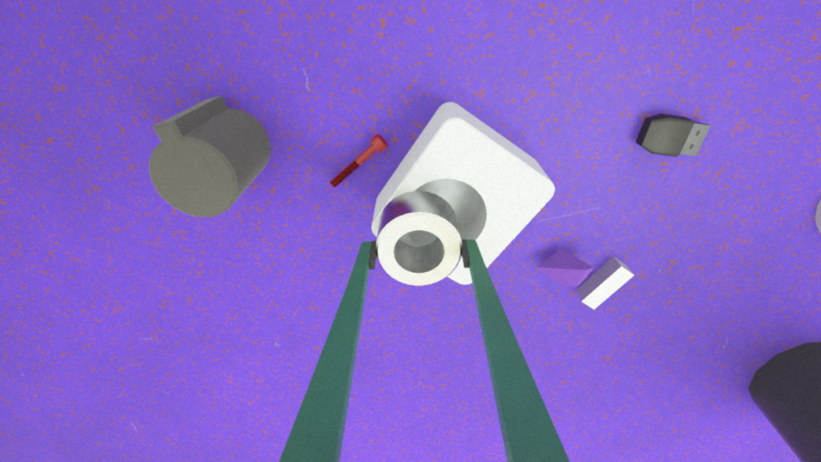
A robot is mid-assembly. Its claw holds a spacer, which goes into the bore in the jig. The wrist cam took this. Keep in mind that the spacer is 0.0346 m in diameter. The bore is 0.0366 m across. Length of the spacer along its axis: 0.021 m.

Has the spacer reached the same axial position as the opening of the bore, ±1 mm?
Yes
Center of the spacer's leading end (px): [418, 226]
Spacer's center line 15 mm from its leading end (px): [418, 244]
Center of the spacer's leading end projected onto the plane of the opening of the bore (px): [418, 226]
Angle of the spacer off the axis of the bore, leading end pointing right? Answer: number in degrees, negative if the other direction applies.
-0.6
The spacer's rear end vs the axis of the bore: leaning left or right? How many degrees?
Right, 0.6°
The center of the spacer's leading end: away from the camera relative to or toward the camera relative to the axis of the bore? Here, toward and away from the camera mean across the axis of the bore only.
Away
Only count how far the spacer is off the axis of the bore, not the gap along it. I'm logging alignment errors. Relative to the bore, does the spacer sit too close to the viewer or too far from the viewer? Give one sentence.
It sits too far from the viewer.
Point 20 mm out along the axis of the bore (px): [447, 241]
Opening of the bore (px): [444, 217]
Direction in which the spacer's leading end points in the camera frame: [0.00, -0.50, 0.87]
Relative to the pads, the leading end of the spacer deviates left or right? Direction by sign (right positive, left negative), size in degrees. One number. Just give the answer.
-0.6
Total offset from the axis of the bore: 12.3 mm
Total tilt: 0.6°
